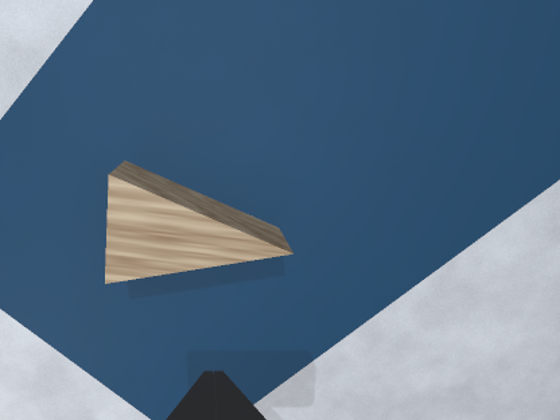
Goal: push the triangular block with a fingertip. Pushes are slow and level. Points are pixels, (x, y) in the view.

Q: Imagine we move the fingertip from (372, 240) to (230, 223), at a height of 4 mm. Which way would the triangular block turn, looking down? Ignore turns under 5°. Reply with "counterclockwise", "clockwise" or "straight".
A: straight
